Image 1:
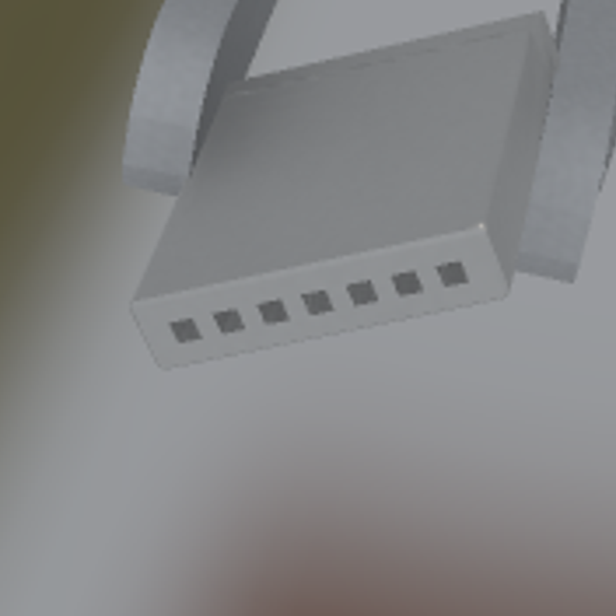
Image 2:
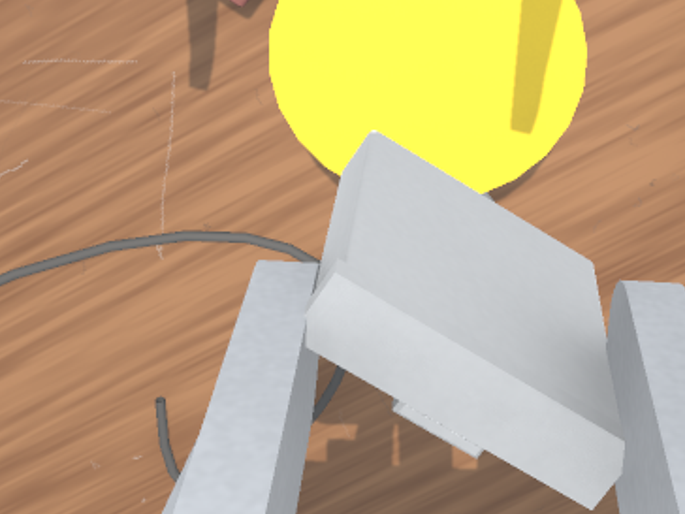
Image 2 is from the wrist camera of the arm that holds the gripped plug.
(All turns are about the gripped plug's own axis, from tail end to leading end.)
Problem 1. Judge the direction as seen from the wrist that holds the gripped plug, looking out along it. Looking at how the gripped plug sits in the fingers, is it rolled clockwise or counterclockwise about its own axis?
Clockwise

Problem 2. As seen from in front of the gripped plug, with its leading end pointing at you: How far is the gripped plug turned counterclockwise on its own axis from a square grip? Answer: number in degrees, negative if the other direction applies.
30
